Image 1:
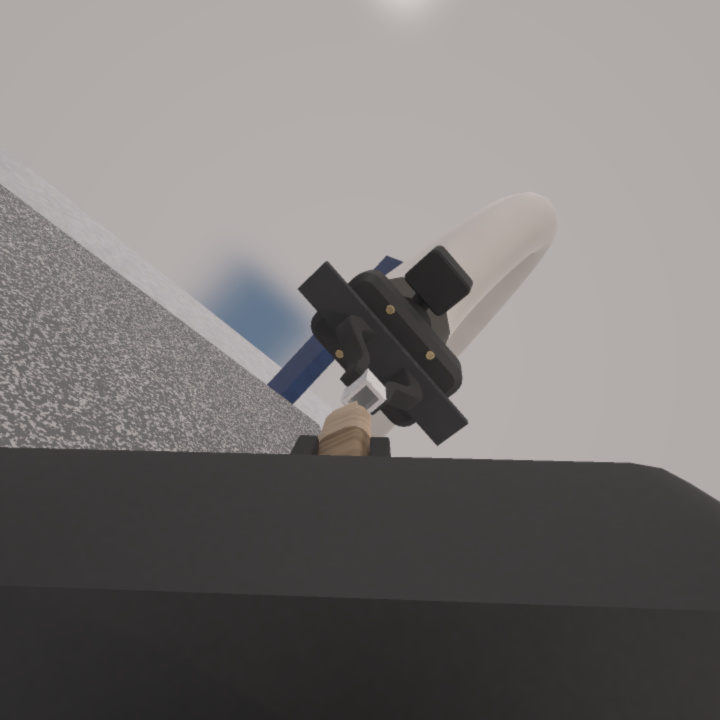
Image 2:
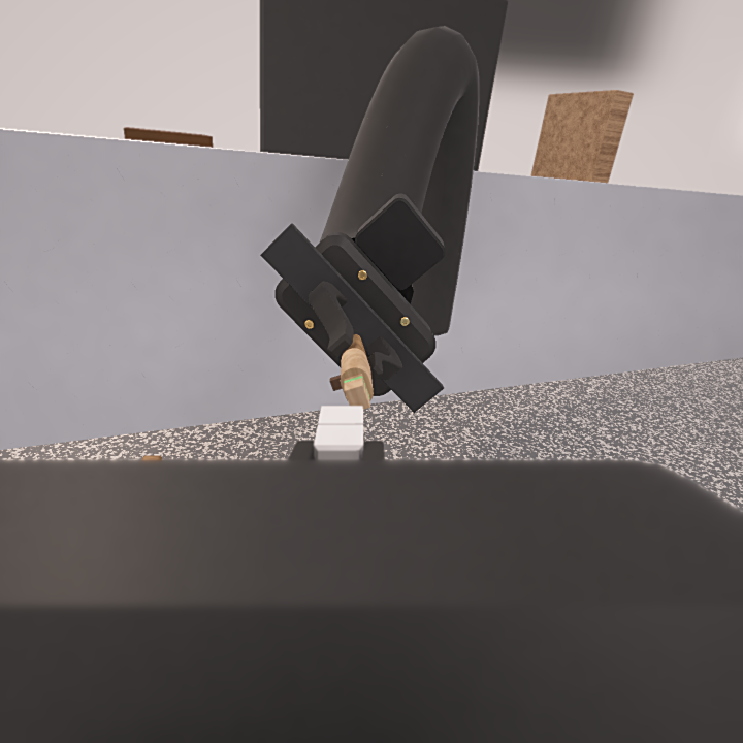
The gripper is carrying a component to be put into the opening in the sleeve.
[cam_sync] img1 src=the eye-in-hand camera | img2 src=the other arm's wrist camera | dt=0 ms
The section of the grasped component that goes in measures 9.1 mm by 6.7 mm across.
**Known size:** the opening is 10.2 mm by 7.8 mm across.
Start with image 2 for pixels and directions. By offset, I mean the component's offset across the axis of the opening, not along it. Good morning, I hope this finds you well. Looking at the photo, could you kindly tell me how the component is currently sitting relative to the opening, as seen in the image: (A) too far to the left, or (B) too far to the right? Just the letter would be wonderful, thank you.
B

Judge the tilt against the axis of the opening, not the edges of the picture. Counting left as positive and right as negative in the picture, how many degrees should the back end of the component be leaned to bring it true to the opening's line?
-2°

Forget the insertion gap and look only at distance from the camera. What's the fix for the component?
Move it toward the camera.

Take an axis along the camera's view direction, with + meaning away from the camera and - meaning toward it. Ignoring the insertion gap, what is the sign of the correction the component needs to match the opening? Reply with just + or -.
-

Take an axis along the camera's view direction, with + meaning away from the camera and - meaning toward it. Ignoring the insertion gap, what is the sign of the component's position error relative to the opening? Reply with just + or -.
+
